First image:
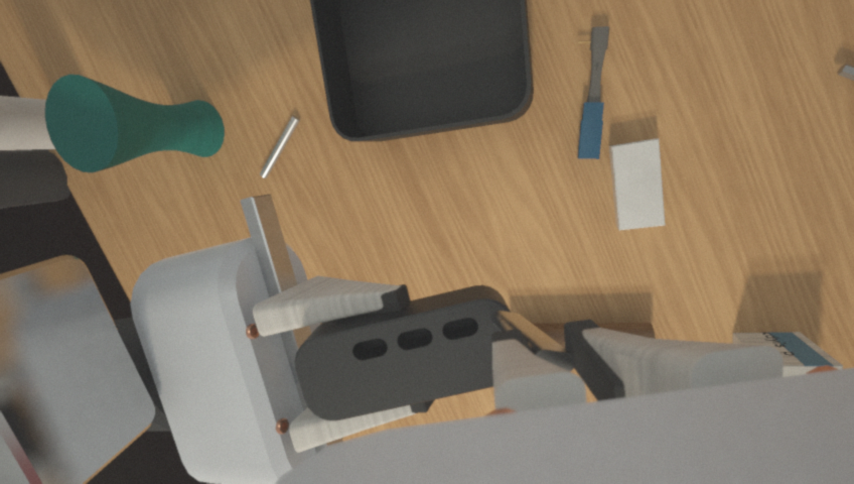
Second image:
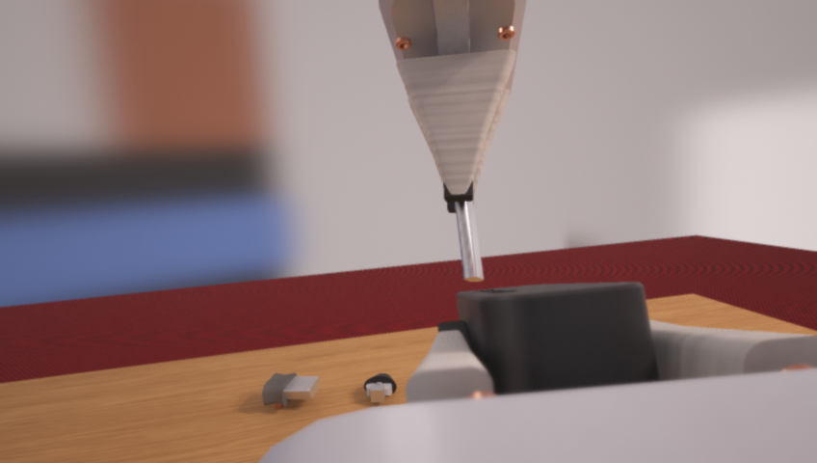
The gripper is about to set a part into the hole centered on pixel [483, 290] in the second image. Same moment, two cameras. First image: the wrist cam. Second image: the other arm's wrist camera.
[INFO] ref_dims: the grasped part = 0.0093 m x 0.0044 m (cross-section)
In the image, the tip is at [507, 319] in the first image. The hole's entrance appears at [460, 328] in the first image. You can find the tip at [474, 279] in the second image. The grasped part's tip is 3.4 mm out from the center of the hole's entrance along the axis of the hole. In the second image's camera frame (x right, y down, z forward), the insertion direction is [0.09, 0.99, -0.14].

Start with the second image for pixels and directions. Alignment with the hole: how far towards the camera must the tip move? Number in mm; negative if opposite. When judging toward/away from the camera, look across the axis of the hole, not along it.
13
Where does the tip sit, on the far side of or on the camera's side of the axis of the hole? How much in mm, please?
Far side, 13 mm
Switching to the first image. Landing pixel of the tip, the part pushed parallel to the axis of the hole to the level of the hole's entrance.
[505, 315]
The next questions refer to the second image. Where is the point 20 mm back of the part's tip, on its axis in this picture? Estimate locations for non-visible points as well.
[466, 218]
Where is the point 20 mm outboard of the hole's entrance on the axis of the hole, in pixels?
[475, 218]
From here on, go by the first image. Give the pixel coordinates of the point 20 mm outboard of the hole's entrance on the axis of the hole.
[463, 356]
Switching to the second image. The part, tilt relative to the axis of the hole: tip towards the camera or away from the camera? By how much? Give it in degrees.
Towards, 10°
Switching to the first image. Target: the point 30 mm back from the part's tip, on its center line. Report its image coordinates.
[552, 358]
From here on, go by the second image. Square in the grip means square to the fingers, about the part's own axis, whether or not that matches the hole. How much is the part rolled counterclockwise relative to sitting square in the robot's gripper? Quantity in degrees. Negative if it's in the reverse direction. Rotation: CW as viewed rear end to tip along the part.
-19
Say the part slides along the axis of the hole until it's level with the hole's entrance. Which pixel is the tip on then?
[475, 290]
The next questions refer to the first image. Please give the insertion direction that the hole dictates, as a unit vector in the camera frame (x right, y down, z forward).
[0.04, -0.13, 0.99]
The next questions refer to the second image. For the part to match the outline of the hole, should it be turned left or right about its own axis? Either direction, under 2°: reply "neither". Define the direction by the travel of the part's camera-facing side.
Right
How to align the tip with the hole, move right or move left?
Right
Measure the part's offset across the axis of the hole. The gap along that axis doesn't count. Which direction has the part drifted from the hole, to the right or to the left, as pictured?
It has drifted to the left.
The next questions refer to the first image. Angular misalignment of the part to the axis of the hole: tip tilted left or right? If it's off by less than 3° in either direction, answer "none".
Left
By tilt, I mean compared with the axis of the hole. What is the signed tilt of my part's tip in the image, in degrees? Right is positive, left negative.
-10°
